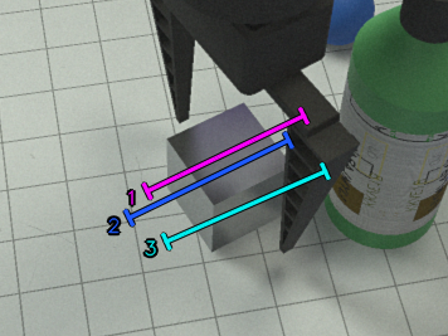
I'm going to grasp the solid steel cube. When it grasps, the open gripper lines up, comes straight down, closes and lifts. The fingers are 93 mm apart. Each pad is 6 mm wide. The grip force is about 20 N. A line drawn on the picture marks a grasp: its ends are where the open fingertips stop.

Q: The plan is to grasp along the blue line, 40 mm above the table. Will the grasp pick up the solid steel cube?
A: Yes.
